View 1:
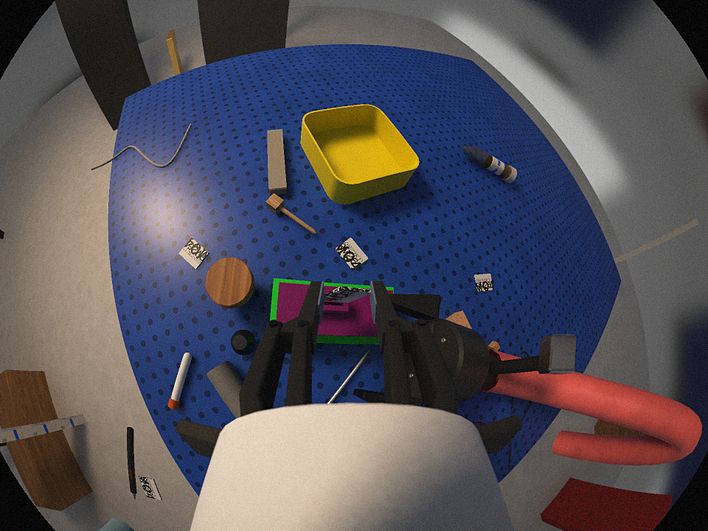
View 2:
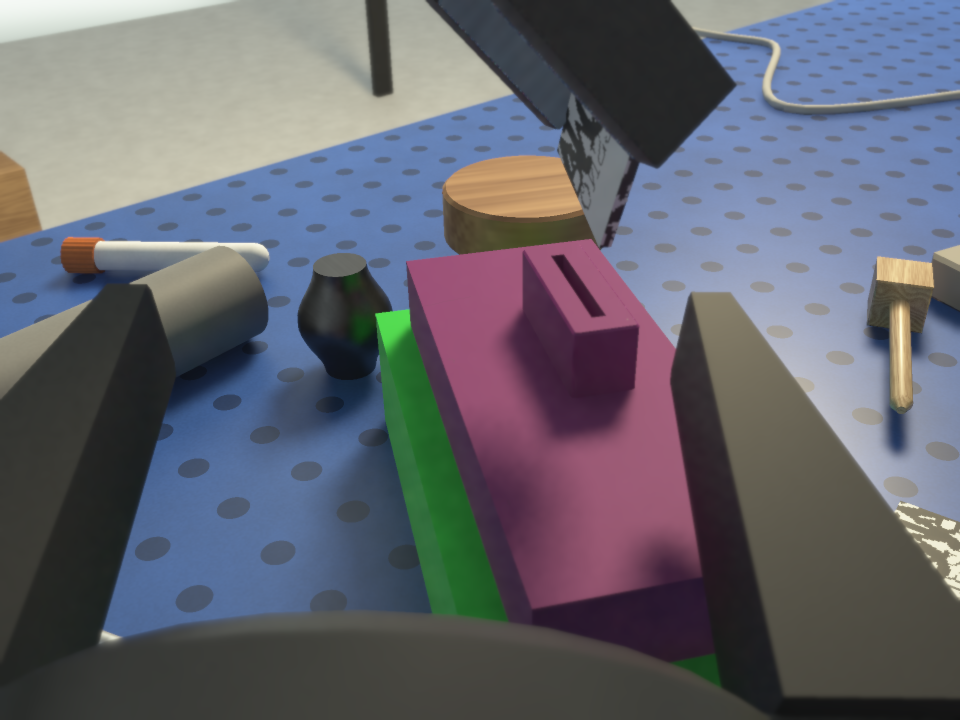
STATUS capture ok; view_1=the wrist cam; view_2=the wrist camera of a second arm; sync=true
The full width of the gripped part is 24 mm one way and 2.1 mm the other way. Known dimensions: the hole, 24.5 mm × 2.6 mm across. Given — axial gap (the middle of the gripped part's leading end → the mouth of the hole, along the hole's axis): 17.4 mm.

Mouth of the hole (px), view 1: [328, 303]
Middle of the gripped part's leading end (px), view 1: [333, 300]
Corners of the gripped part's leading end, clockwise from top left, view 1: [319, 297], [347, 300], [347, 302], [319, 299]
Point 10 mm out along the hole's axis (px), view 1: [330, 301]
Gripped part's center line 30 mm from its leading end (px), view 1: [356, 290]
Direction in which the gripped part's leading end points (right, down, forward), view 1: [-0.55, 0.32, 0.77]
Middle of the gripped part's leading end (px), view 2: [582, 197]
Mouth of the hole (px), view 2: [576, 284]
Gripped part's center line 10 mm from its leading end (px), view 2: [596, 151]
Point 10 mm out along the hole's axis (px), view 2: [578, 233]
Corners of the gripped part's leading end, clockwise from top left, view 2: [556, 151], [567, 150], [610, 247], [598, 248]
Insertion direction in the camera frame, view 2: [0.02, 0.85, 0.53]
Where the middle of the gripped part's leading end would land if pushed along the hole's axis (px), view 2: [579, 288]
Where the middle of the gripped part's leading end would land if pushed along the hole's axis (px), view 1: [330, 303]
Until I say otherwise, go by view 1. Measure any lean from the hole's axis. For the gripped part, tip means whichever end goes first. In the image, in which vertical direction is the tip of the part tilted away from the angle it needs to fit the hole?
Down
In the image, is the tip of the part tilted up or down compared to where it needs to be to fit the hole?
down
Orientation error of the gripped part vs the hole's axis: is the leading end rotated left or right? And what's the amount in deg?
Left, 21°
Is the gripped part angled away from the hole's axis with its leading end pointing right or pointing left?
Left
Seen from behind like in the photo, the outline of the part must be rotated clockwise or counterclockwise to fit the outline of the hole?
clockwise
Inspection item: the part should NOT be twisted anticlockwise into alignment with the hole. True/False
True
